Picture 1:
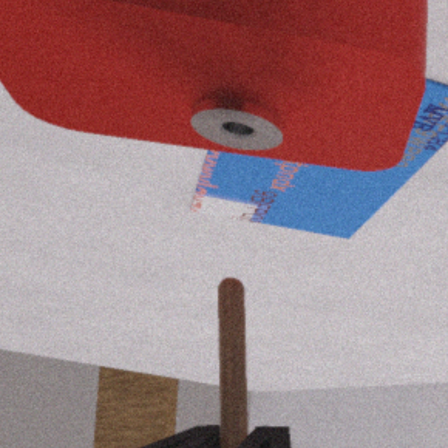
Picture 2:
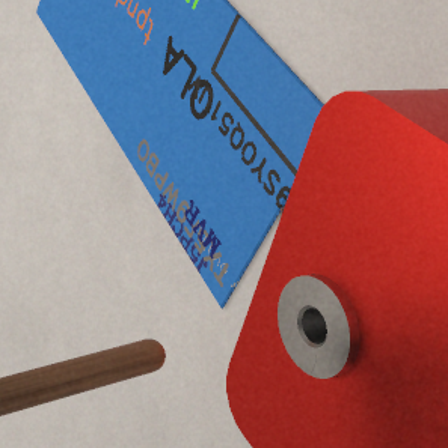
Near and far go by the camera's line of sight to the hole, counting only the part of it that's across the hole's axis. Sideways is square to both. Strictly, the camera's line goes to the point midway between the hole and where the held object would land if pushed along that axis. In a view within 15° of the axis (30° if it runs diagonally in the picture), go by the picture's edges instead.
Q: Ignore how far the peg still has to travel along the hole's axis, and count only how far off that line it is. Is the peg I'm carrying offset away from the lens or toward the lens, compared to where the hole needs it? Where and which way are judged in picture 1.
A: It's offset away from the lens.
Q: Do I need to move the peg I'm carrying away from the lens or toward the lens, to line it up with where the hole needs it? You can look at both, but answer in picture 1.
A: I need to move it toward the lens.
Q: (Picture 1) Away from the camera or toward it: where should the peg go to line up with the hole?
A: Toward it
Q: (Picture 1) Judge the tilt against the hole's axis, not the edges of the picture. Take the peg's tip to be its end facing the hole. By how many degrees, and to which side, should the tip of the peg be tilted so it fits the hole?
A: 4.1° to the right
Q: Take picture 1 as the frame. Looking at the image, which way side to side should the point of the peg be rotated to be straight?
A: Right
